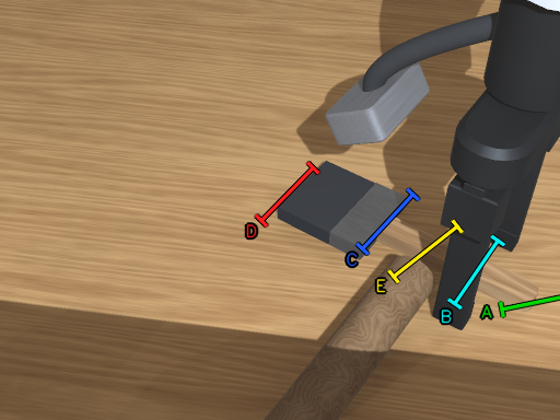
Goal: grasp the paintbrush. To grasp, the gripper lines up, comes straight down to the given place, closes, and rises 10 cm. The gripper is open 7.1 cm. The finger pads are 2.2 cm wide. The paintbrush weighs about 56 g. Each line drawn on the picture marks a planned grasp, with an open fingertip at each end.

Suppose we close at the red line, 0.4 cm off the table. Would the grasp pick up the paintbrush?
No
